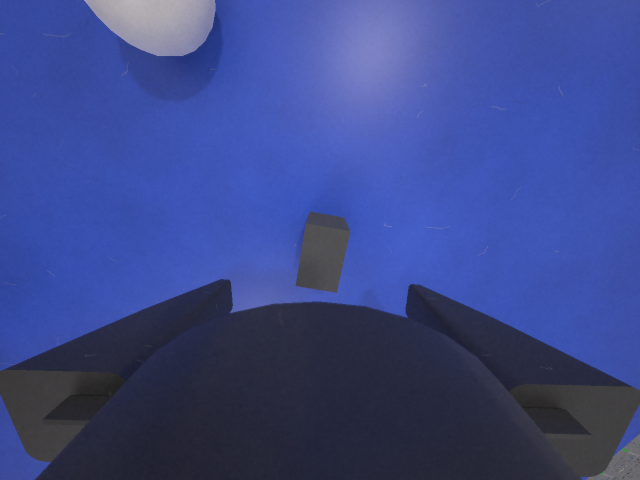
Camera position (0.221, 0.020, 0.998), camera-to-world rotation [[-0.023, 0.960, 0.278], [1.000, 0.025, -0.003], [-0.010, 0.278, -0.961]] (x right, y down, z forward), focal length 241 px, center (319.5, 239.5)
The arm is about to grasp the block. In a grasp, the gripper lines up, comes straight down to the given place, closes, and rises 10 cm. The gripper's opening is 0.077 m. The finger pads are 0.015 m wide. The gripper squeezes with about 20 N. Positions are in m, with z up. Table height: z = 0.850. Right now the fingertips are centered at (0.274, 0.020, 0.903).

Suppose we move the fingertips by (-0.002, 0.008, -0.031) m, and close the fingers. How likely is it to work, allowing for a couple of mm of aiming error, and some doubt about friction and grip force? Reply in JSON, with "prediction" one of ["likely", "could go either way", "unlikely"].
{"prediction": "likely"}
